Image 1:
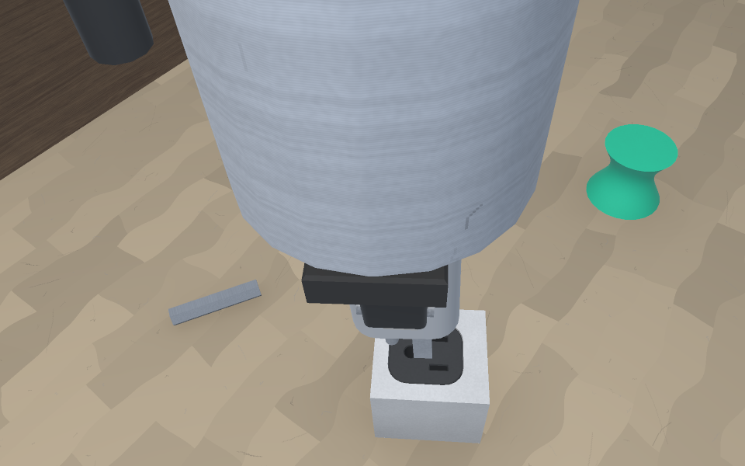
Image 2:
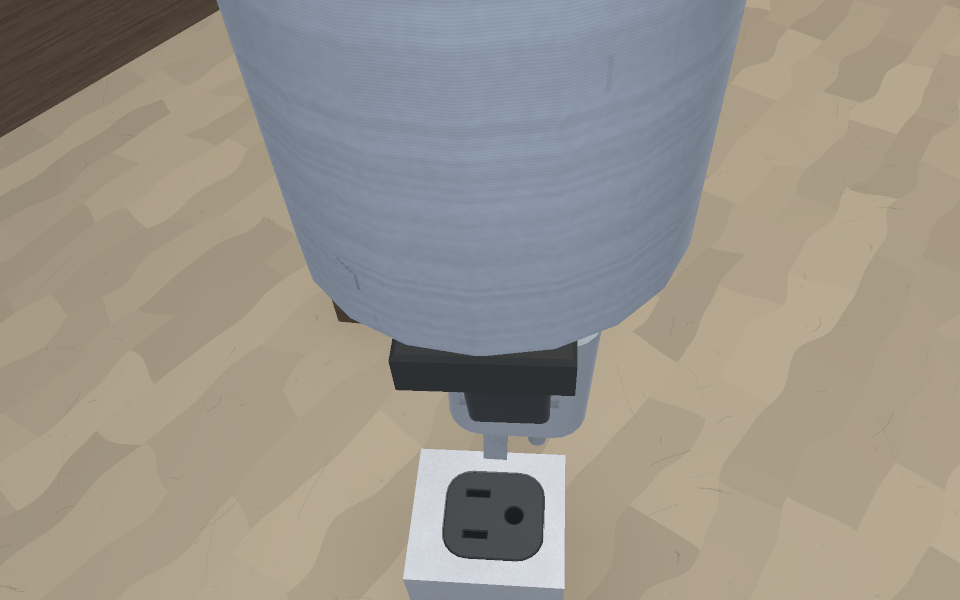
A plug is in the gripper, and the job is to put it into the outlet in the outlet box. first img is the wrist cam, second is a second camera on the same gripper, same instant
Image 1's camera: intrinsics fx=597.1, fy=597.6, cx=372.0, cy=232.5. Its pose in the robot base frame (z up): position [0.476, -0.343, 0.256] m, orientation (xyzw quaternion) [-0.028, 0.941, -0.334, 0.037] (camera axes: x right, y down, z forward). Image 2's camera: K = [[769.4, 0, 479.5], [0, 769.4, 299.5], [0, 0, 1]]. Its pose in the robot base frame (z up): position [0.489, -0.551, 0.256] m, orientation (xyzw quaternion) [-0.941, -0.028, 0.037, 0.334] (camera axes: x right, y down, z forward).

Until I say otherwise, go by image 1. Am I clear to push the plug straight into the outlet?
No. Tilt the plug's upper end 2° right, pivoting on its tip. Shift the plug 6 mm right and 10 mm away from the camera. Then guide it straight in.
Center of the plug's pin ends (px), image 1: (408, 340)
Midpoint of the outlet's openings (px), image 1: (425, 352)
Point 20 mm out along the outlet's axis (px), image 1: (426, 326)
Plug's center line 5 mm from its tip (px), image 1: (408, 332)
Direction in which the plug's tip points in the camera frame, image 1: [0.09, 0.63, 0.77]
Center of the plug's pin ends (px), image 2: (515, 437)
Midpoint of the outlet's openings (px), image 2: (493, 514)
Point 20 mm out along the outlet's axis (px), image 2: (491, 483)
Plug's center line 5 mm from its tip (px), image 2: (515, 428)
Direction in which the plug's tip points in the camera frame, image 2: [0.01, 0.63, 0.78]
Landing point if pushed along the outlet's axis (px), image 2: (516, 482)
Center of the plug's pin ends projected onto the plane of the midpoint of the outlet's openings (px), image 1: (409, 375)

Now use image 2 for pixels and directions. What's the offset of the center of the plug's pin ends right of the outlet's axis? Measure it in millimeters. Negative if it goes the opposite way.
7

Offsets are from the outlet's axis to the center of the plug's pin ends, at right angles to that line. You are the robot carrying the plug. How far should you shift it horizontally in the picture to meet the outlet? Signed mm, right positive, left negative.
-7 mm

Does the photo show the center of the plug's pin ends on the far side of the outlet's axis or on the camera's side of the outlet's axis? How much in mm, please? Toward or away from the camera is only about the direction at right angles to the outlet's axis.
10 mm to the far side
